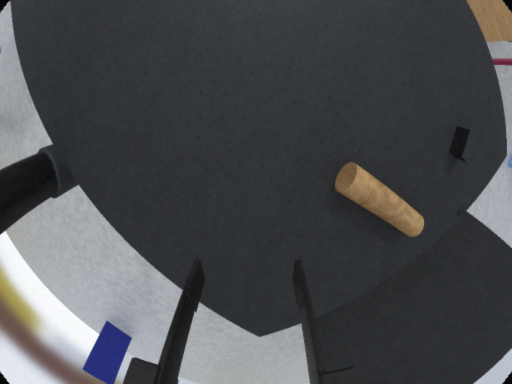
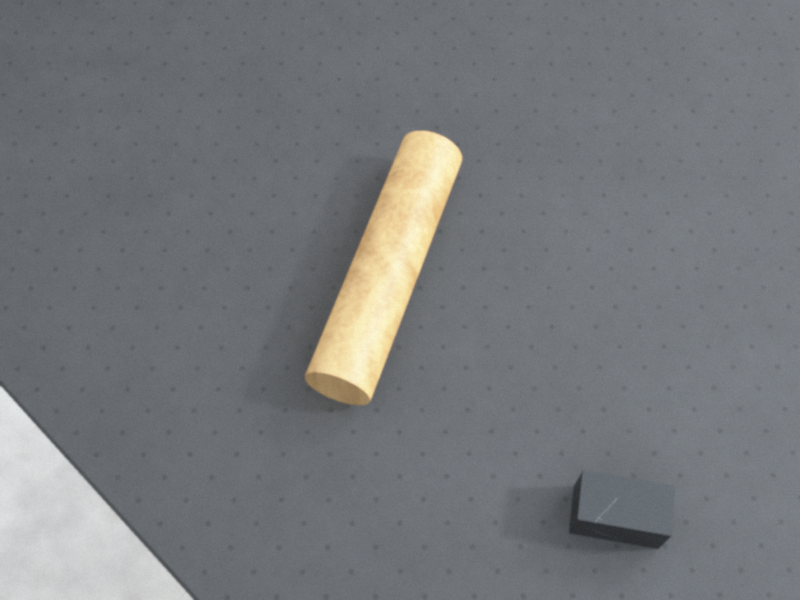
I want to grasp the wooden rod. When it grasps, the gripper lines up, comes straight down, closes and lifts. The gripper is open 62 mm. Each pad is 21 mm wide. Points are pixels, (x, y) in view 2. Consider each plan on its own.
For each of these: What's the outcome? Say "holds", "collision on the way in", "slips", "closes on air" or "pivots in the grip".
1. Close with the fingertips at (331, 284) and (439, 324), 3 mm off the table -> holds
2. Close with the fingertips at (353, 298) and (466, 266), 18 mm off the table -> collision on the way in
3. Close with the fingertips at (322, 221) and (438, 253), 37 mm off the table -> closes on air
